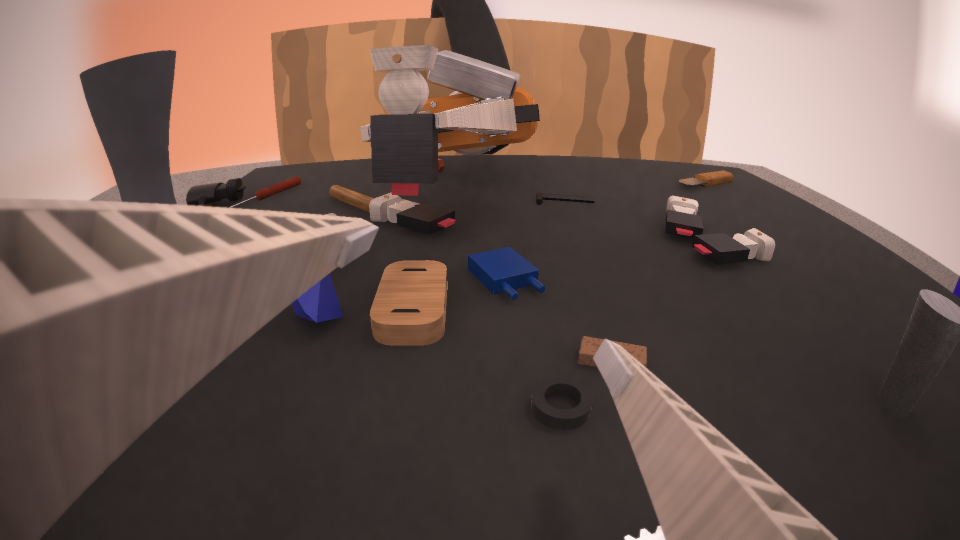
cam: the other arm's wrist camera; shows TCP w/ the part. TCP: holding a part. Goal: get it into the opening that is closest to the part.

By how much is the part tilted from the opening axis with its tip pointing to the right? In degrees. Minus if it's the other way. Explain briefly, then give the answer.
Tip at (405, 194)
50 mm back along its center line: (403, 94)
If it were straight, that would be at (401, 94)
The difference has a component of 2.0 px to the right
At about 2.11 px/mm, that's 2.0 / 2.11 = 0.9 mm
Its back end leans asin(0.9 / 50) = 1° that way, so its tip points to the left
=> -1
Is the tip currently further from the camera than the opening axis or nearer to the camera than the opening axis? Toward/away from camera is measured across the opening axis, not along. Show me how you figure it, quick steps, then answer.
Tip at (405, 194), opening at (414, 269)
Gap along the axis ≈ 50.0 mm
Pushed straight in, it lands at (411, 282)
Its miss has a component of 12.6 px nearer to the camera
Scale that way ≈ 0.83 px/mm
Offset = 12.6 / 0.83 = 15.2 mm
=> nearer
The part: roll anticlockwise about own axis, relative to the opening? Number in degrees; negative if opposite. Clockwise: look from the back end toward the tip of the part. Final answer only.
-11
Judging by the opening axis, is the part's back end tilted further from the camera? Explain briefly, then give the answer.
If it were straight, the part would be seen about 73° from end-on
It's seen about 78° from end-on
Its back end leans 78 - 73 = 5° further from the camera, so its tip points nearer to the camera
=> yes
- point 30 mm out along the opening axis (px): (411, 221)
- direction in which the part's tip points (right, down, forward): [-0.02, 0.92, 0.39]
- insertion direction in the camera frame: [-0.02, 0.88, 0.47]
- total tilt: 5°
